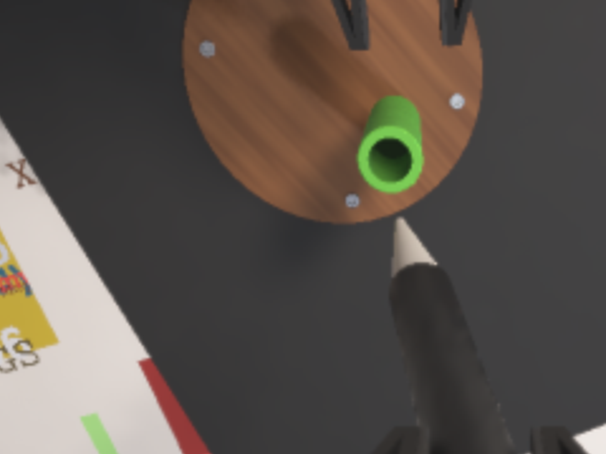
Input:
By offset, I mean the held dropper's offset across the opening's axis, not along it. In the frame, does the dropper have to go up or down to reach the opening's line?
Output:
It has to go up in the frame.
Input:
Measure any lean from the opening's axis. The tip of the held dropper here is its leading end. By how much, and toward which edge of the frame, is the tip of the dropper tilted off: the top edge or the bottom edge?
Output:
6.4° toward the top edge
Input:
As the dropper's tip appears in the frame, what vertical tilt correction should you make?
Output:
Tip tilted down
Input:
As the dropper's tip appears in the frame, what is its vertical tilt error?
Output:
Tip tilted up
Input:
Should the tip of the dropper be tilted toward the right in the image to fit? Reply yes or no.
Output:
yes
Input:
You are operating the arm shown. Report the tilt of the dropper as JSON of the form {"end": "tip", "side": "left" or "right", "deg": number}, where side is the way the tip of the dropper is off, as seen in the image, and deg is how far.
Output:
{"end": "tip", "side": "left", "deg": 6.4}
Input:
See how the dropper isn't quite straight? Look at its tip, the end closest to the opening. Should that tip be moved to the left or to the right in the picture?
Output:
Right
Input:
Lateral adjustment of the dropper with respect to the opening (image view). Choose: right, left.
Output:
Left
